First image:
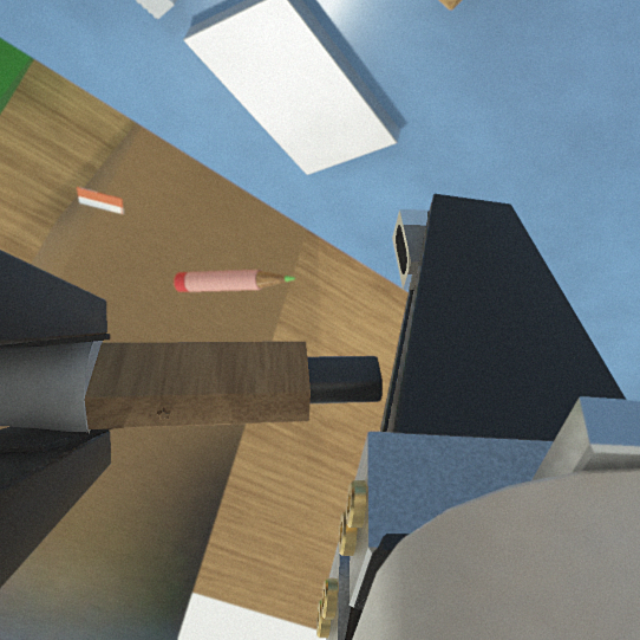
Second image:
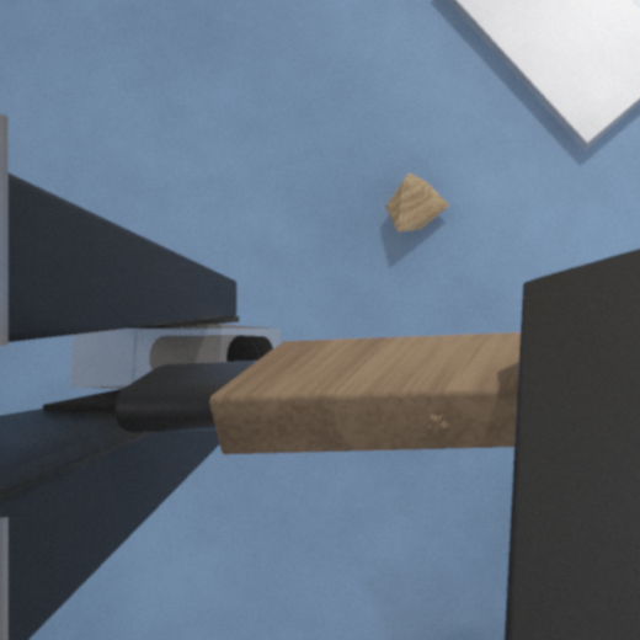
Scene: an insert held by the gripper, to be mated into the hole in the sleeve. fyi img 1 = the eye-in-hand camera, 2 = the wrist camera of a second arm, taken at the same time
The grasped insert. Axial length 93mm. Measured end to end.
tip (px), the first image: (378, 378)
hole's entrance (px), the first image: (401, 249)
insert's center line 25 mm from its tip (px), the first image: (228, 381)
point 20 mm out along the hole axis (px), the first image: (303, 249)
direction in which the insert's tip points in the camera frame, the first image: [0.96, 0.01, 0.30]
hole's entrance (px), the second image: (251, 356)
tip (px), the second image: (146, 397)
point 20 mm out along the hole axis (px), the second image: (376, 356)
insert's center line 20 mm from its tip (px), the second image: (327, 391)
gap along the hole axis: 10.4 mm
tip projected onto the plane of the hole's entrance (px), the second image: (60, 396)
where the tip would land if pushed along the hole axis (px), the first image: (435, 375)

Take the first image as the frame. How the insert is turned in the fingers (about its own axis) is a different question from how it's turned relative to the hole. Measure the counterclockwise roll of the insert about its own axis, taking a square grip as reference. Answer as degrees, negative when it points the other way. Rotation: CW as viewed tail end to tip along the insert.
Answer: -31

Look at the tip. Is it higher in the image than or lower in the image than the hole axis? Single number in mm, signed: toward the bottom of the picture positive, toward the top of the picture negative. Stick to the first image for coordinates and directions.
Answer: 24.5

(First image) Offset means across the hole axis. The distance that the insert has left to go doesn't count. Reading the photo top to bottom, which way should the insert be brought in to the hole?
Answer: Toward the top

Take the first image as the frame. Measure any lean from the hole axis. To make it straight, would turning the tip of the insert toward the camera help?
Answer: No

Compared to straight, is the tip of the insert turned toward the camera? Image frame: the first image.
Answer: Yes

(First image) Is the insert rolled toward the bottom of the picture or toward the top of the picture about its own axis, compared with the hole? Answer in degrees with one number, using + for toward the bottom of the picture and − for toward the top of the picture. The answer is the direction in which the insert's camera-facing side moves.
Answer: -23

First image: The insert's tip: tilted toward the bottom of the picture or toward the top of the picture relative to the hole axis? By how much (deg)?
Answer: down, 2 deg

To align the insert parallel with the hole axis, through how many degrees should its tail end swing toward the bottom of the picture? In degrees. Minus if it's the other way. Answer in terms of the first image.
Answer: 2

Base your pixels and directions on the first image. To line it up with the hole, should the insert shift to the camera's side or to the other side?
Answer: the other side

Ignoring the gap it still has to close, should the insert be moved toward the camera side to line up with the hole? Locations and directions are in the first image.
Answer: No

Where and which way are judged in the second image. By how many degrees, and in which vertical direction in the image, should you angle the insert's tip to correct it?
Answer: 2° up

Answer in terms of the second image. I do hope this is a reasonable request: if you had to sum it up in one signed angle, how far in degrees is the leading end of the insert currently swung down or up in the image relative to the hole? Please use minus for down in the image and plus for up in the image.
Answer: -2°
